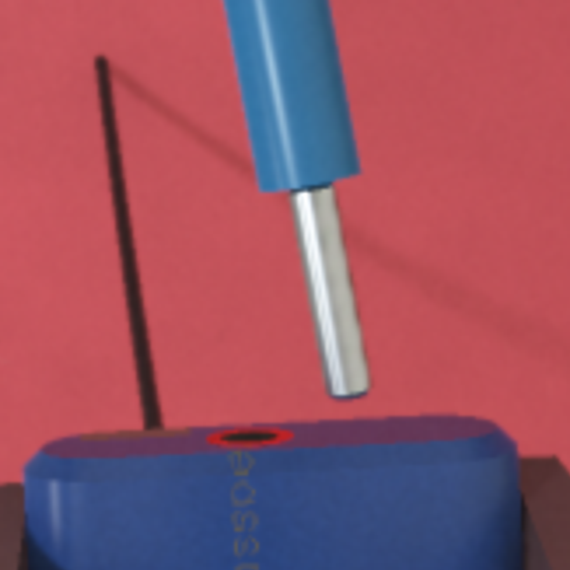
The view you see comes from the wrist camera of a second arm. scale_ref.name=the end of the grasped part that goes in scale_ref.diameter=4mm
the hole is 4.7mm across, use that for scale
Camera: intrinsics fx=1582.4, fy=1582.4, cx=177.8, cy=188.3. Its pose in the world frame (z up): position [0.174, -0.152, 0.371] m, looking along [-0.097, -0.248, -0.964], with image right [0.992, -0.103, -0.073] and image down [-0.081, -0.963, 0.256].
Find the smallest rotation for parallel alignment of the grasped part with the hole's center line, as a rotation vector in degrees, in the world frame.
[-1, -2, -8]

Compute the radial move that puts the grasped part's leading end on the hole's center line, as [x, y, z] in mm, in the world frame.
[-8.5, 0.5, 0.8]

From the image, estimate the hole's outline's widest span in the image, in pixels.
57

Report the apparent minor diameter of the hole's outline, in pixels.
11

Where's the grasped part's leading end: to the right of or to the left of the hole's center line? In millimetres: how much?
8.5 mm right

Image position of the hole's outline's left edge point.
[221, 438]

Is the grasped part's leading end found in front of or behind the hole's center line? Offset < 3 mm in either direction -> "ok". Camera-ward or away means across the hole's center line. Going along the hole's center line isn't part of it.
ok

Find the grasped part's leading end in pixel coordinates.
[350, 396]

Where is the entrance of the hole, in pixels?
[249, 437]

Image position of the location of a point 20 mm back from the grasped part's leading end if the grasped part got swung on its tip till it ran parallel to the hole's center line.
[339, 154]

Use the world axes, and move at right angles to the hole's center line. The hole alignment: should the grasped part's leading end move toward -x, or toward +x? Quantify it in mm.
8.5 mm -x

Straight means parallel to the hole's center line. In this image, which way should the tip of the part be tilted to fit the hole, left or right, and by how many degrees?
Left, 8 degrees

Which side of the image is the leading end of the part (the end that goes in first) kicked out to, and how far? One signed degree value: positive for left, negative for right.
-8°
